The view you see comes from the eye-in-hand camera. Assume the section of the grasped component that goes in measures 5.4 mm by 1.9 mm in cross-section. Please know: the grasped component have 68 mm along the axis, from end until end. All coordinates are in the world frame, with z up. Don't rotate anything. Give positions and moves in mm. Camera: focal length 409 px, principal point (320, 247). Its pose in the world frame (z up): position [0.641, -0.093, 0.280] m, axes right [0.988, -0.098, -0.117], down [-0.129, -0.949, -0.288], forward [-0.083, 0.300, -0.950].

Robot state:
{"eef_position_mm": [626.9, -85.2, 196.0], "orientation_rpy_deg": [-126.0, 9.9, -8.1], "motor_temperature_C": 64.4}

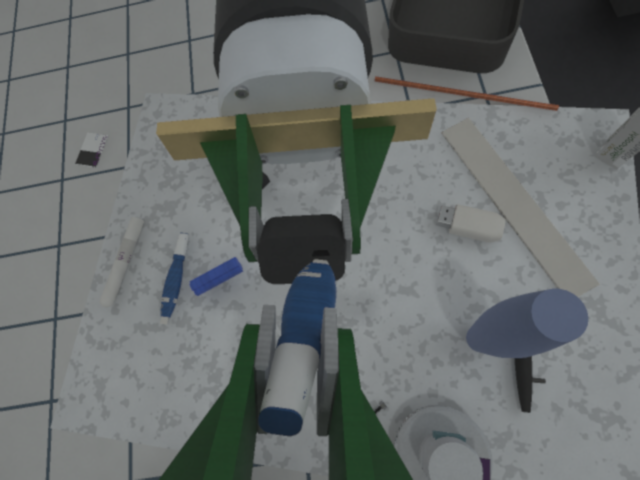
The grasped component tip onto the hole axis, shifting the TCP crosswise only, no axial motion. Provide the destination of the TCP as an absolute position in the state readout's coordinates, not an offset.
[626.9, -85.2, 196.0]
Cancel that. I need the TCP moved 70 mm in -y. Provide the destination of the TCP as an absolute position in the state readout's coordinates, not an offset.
[626.9, -155.2, 196.0]
